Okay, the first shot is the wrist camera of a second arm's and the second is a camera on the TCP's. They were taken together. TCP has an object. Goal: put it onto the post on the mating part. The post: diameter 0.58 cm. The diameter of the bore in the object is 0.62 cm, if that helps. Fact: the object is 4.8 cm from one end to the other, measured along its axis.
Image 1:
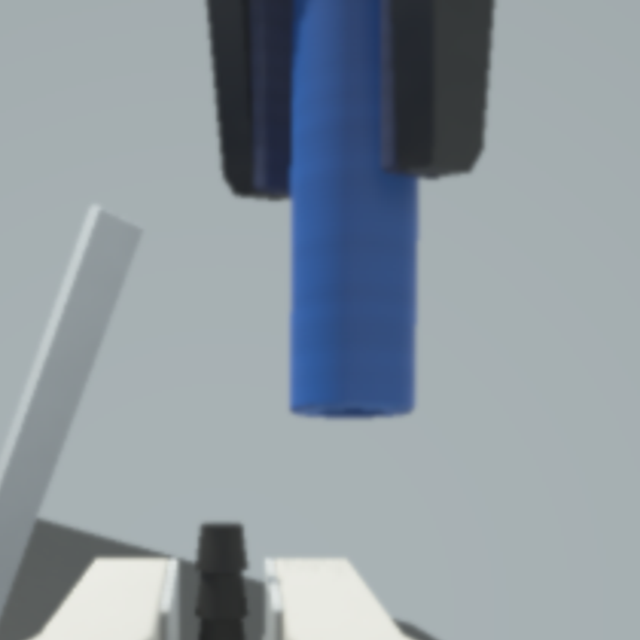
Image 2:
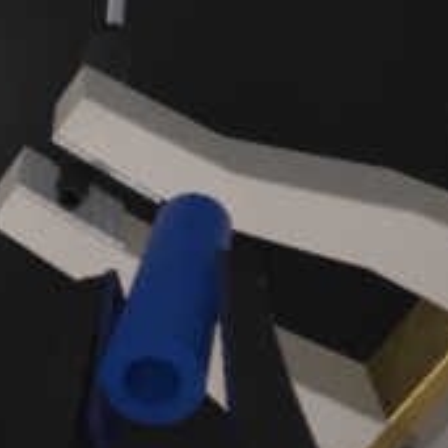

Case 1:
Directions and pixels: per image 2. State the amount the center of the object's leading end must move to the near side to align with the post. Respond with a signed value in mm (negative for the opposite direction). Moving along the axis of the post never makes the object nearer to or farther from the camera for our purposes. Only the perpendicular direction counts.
-3.3

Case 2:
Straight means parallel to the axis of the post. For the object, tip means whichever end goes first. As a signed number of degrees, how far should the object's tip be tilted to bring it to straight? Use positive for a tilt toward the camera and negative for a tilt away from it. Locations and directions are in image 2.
+4°

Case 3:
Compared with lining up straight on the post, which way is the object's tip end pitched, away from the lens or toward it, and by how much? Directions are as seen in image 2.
Away from the lens, 4°

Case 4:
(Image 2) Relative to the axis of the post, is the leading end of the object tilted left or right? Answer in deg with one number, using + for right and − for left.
+6

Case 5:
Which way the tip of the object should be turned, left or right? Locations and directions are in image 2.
It should be turned to the left.
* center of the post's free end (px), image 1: [221, 524]
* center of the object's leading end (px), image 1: [351, 412]
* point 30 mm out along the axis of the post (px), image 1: [221, 232]
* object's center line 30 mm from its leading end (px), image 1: [356, 76]
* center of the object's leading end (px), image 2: [193, 227]
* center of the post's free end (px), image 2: [69, 198]
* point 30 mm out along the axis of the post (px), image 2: [46, 285]
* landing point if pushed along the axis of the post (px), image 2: [193, 195]
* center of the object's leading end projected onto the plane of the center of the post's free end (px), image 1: [348, 543]

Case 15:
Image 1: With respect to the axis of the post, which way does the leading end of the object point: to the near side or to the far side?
near side
